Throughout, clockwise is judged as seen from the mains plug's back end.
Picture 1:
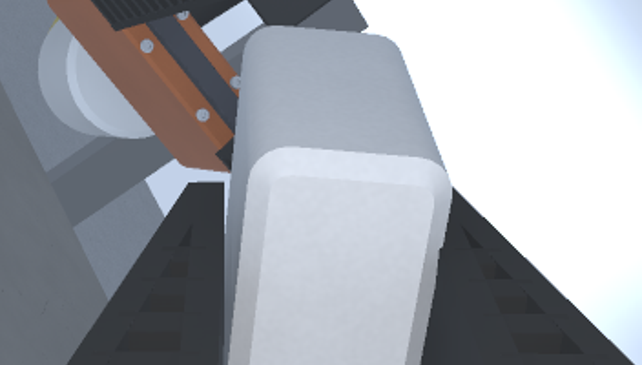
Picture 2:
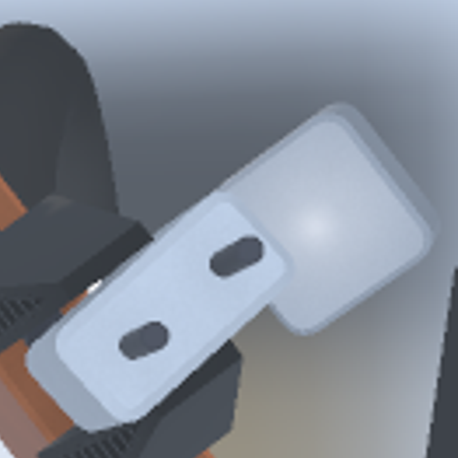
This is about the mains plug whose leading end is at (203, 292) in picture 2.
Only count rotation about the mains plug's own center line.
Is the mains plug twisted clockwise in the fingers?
Yes

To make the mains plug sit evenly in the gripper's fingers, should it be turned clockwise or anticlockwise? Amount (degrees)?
5° anticlockwise
